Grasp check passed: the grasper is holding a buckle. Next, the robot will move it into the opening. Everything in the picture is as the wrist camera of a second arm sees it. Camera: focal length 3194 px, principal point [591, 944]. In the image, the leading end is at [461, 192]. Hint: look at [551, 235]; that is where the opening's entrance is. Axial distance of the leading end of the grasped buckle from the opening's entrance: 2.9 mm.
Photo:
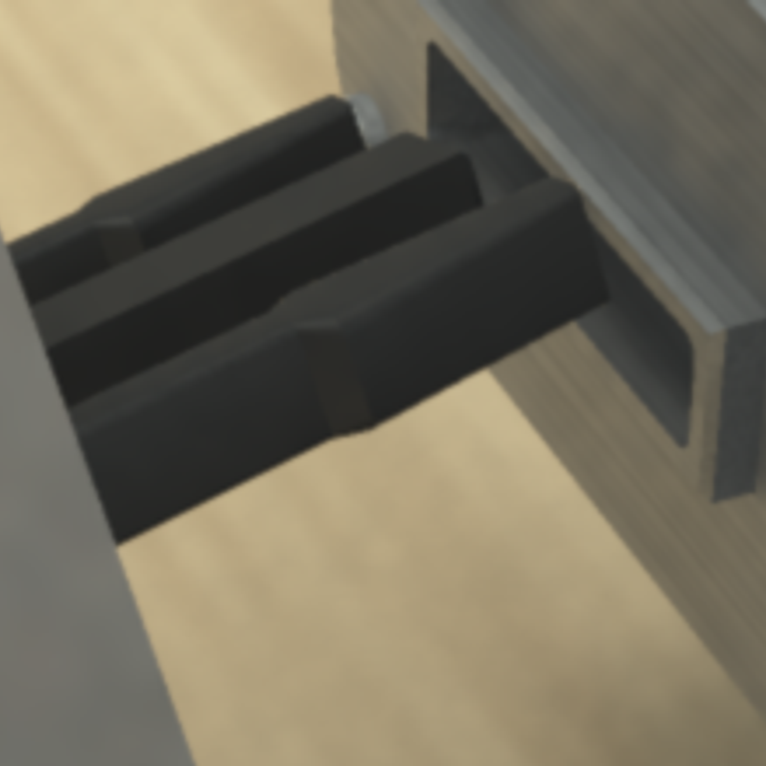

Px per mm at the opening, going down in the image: 26.9
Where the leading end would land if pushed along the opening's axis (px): [529, 176]
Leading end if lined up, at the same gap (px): [483, 252]
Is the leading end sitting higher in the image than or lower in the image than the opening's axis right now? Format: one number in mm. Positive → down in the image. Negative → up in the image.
-2.3
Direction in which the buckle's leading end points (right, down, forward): [0.83, -0.47, 0.30]
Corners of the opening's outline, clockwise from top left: [426, 31], [696, 342], [688, 458], [426, 144]
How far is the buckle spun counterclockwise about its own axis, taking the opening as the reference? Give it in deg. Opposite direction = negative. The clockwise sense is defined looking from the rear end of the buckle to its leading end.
+18.3
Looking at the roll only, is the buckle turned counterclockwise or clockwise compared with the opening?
Counterclockwise
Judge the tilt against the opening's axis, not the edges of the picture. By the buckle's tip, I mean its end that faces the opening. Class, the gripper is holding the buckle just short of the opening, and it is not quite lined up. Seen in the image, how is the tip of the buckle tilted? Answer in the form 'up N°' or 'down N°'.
up 11.0°
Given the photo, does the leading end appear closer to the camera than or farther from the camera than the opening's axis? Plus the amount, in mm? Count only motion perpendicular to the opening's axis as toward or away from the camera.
0.8 mm farther
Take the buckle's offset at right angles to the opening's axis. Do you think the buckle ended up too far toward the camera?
No
